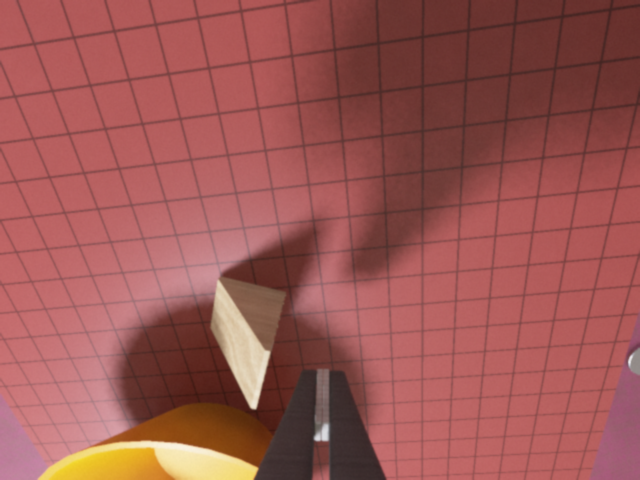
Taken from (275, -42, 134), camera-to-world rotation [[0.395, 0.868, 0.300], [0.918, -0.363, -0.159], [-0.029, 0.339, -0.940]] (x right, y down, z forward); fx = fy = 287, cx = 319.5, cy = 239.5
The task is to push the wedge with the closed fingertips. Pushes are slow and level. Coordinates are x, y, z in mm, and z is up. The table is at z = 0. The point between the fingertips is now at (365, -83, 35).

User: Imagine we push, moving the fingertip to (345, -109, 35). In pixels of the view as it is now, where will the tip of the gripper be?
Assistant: (247, 359)

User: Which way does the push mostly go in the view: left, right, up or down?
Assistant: left

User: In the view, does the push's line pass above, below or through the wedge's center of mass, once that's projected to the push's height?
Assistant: Through it

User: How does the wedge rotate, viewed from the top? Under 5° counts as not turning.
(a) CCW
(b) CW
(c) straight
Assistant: c

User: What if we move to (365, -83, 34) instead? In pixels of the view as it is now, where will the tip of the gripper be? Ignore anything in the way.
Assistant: (323, 373)

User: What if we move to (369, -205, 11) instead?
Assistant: (135, 408)

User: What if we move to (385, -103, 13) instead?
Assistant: (303, 380)

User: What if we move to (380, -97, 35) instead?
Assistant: (307, 407)

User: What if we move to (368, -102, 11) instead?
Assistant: (291, 355)
